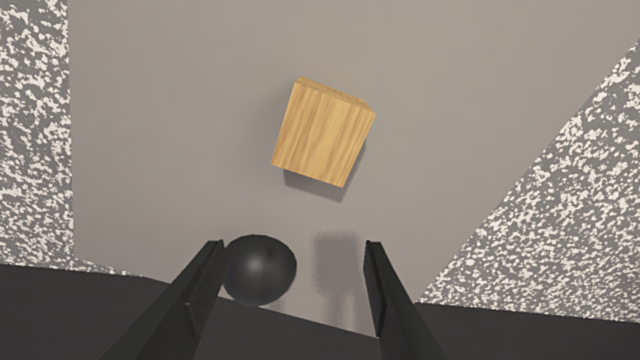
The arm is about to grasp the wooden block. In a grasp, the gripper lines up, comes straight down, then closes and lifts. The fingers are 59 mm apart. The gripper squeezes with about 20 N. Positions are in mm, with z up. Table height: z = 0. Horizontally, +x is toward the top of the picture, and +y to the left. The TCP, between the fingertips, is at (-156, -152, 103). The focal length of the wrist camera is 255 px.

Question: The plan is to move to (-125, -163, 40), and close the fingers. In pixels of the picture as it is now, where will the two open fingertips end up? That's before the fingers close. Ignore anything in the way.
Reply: (270, 138) and (369, 139)

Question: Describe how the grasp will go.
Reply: It's held firmly, and lifts cleanly.

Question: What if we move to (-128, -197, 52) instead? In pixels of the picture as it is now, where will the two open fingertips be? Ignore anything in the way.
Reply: (328, 151) and (433, 152)

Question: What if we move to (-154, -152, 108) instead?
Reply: (222, 257) and (366, 258)

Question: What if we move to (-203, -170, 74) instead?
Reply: (284, 278) and (380, 279)
